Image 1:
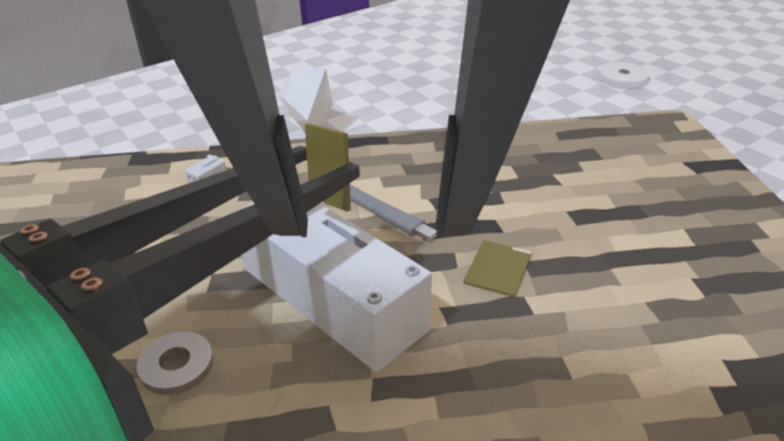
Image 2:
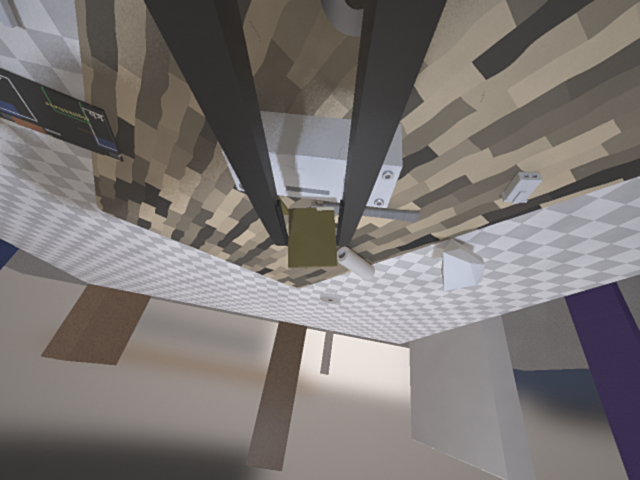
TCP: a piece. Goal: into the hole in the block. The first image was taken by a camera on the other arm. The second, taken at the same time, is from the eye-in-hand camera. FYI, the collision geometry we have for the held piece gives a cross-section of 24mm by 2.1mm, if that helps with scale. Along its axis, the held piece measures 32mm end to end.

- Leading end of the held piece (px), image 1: (329, 204)
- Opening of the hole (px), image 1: (344, 233)
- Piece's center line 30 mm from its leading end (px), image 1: (325, 133)
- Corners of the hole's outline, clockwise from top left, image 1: (321, 222), (327, 218), (368, 244), (361, 248)
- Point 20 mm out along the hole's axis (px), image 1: (341, 194)
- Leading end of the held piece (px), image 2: (311, 208)
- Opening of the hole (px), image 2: (307, 190)
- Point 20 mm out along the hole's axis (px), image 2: (300, 219)
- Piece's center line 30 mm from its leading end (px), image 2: (312, 263)
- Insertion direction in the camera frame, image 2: [0.15, -0.85, 0.50]
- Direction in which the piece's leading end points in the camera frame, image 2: [-0.04, -0.94, 0.34]
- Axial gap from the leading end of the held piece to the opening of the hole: 14.0 mm
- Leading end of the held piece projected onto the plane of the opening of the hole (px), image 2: (315, 188)
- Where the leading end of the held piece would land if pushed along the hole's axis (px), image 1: (332, 230)
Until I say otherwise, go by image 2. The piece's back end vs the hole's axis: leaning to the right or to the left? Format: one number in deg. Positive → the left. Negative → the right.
-12
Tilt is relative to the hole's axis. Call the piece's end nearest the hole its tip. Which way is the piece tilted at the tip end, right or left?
Left
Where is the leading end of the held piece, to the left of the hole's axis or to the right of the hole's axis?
Right
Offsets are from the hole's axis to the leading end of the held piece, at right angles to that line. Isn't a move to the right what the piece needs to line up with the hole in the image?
No
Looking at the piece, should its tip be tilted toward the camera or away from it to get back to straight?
away
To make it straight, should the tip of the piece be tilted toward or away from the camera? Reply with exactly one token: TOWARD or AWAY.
AWAY
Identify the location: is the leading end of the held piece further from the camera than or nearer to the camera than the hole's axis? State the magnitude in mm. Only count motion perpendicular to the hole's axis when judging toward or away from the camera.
Nearer, 3.4 mm
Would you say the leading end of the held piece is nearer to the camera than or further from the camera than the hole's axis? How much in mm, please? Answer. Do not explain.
Nearer, 3.4 mm
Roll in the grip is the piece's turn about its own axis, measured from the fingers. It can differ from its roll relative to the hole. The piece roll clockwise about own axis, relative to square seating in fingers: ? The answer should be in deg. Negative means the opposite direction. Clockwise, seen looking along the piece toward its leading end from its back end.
-1
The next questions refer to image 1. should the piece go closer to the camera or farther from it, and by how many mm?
closer to the camera, 2.1 mm
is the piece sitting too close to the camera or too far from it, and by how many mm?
too far from the camera, 2.1 mm
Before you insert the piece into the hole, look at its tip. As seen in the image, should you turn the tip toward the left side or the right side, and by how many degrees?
The right side, 2 degrees
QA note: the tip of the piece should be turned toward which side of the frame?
Right
